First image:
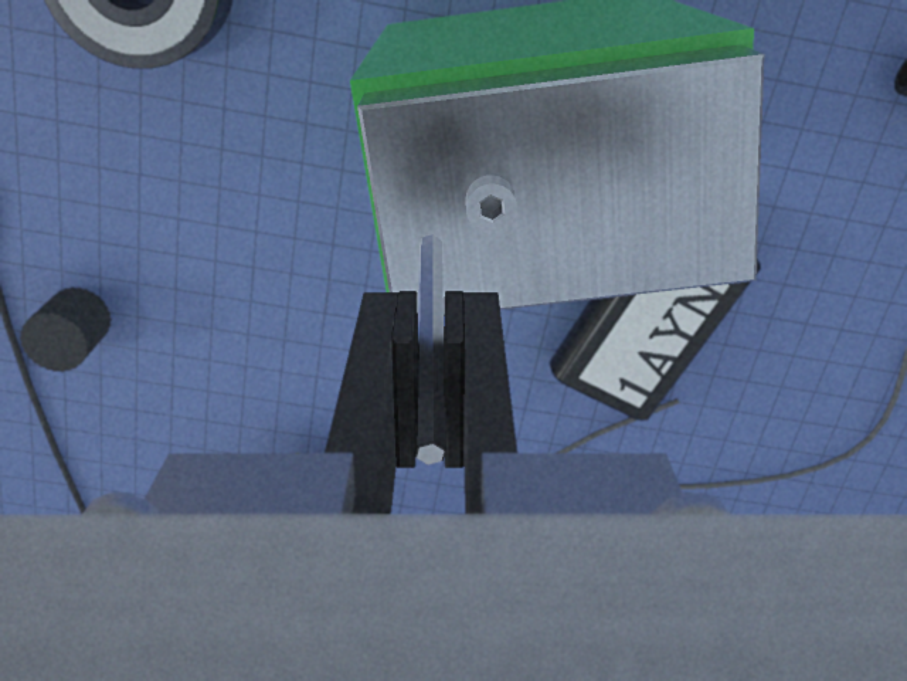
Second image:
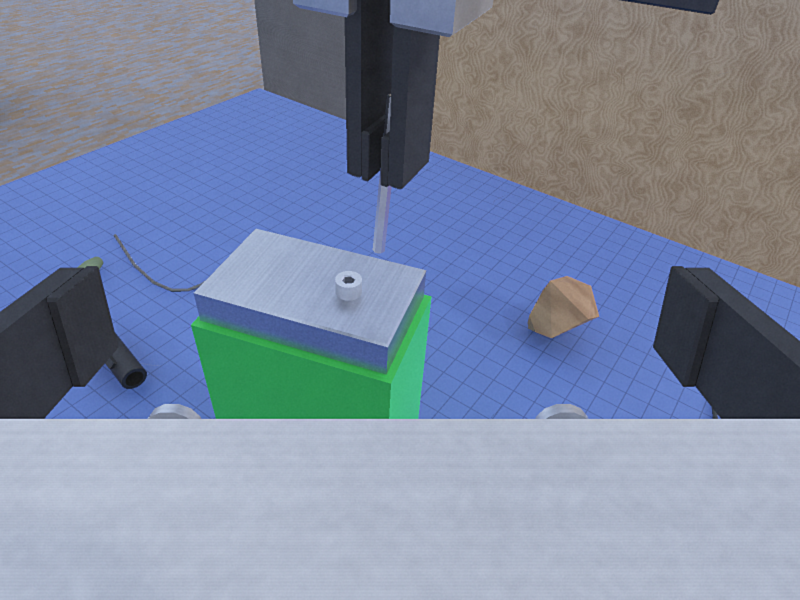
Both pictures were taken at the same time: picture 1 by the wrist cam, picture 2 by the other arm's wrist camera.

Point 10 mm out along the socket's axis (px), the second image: (348, 253)

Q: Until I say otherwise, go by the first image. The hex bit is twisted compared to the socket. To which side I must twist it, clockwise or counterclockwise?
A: Counterclockwise

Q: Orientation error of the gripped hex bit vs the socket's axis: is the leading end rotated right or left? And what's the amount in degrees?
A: 1° left
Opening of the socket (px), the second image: (348, 279)
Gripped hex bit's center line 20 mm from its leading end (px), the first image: (430, 321)
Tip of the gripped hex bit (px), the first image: (430, 243)
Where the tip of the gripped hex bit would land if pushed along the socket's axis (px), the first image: (432, 215)
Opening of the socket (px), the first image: (491, 208)
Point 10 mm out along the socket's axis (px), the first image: (494, 228)
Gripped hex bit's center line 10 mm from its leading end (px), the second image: (381, 220)

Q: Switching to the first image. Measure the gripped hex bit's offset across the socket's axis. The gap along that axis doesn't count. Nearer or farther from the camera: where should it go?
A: nearer

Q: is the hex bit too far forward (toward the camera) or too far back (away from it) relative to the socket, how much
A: too far back, 0.9 mm
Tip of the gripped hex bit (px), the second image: (378, 251)
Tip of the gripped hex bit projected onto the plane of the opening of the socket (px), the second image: (377, 286)

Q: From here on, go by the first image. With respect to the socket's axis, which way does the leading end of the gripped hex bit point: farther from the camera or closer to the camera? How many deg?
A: 11° closer
